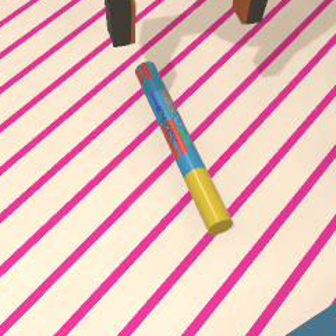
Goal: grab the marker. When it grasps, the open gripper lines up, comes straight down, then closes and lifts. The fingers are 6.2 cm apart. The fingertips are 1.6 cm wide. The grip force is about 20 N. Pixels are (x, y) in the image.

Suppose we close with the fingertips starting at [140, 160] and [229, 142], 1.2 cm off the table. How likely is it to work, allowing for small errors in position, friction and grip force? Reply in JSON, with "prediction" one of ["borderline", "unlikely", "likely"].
{"prediction": "borderline"}
